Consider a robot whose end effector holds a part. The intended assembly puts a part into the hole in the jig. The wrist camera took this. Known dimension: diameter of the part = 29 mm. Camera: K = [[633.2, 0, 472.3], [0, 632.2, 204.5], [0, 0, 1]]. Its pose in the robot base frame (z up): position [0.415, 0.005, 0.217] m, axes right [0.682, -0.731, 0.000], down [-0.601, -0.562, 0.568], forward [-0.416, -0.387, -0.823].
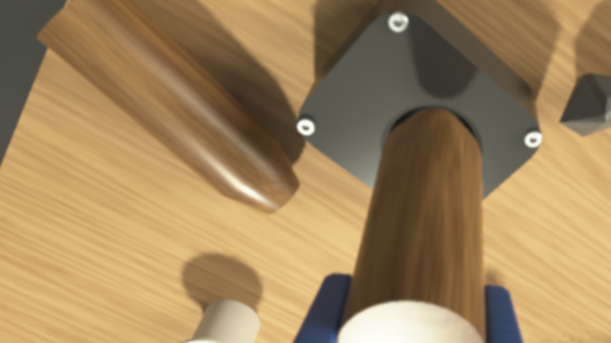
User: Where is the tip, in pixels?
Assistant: (434, 132)

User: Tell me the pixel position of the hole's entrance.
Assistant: (431, 149)

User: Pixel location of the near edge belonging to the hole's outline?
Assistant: (435, 109)

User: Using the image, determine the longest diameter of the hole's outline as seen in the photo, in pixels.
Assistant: 91 px

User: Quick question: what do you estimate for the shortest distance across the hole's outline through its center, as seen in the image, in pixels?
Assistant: 78 px

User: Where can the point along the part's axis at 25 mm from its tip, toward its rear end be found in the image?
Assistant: (430, 174)

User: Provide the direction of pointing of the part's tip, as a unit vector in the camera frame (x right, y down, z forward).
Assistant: [0.00, -0.57, 0.82]

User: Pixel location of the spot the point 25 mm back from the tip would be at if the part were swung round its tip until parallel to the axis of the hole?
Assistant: (430, 174)

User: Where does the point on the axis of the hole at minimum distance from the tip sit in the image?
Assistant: (429, 170)

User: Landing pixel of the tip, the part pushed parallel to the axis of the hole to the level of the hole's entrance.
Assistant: (436, 113)

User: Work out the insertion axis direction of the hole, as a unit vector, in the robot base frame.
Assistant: [0.00, 0.00, -1.00]

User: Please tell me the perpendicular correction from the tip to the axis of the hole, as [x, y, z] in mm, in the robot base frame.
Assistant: [-11.6, -7.9, 0.0]

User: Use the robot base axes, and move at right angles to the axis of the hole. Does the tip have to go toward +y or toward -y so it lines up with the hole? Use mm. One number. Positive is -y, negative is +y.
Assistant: 7.9

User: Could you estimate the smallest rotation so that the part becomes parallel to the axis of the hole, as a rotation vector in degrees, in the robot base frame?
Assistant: [0, 0, 0]

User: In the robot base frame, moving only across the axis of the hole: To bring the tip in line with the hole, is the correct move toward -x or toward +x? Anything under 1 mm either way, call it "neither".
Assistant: -x

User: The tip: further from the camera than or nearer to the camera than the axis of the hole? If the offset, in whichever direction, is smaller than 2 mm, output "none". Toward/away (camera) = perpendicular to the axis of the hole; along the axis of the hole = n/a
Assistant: nearer

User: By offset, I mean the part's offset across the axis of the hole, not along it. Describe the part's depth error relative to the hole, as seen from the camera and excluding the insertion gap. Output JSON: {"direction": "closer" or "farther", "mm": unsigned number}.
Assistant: {"direction": "closer", "mm": 14.0}
